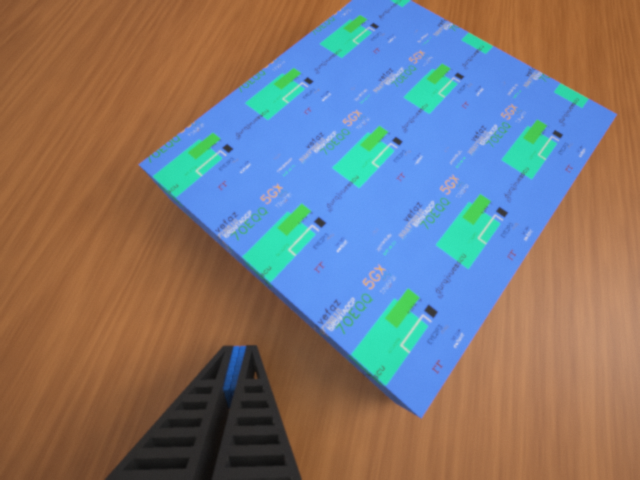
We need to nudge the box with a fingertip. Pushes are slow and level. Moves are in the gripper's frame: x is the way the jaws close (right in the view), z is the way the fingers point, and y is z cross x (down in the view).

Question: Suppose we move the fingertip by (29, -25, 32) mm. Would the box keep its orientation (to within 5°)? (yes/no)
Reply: yes

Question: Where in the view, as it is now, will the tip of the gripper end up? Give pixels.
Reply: (310, 263)

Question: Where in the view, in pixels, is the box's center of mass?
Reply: (384, 159)

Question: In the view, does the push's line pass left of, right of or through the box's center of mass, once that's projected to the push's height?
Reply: Through it
